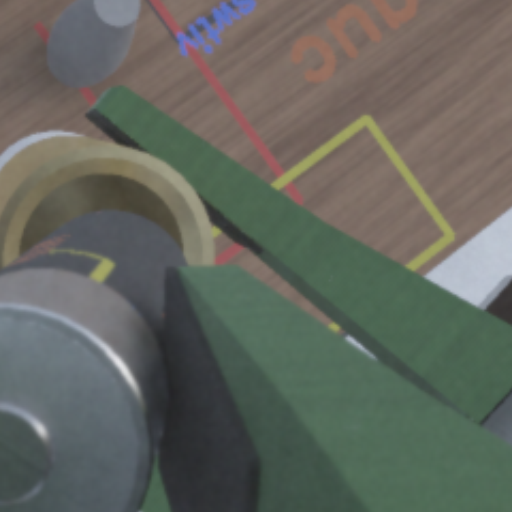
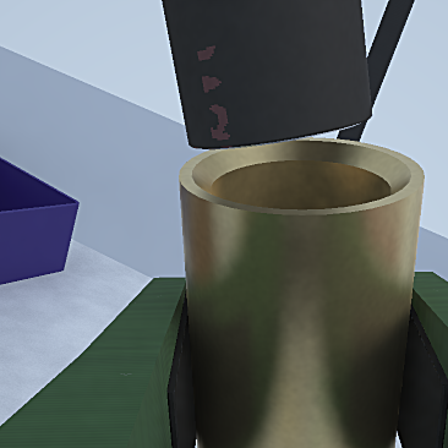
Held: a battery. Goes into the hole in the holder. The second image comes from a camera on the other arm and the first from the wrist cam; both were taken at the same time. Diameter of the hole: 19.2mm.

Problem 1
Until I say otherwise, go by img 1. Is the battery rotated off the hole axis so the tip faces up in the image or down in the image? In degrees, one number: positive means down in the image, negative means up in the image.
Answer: 0
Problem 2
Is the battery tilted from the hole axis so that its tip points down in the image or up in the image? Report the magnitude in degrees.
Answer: 0°
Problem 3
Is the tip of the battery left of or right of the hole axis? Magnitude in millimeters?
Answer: 0.3 mm right
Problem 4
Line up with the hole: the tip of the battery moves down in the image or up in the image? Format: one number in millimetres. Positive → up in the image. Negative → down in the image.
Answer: +3.2
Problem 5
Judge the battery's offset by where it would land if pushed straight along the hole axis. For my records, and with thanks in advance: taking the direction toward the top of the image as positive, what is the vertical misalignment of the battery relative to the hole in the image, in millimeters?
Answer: -3.2 mm
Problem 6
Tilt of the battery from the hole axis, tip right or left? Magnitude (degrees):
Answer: 13° right
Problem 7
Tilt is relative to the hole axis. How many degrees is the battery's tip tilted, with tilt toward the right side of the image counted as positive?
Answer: 13°
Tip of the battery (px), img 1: (110, 292)
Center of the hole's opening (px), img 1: (102, 258)
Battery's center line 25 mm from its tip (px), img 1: (82, 332)
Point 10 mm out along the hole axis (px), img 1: (113, 270)
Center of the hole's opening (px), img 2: (300, 170)
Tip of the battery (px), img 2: (280, 133)
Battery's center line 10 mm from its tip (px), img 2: (264, 25)
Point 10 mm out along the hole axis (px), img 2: (302, 71)
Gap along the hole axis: 4.6 mm
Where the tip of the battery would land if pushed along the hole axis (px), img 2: (280, 177)
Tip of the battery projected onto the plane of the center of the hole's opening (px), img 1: (105, 286)
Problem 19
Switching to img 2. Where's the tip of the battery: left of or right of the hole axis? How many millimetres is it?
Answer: 2.1 mm left
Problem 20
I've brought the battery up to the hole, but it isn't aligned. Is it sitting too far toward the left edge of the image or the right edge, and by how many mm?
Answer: The left edge, 2.1 mm
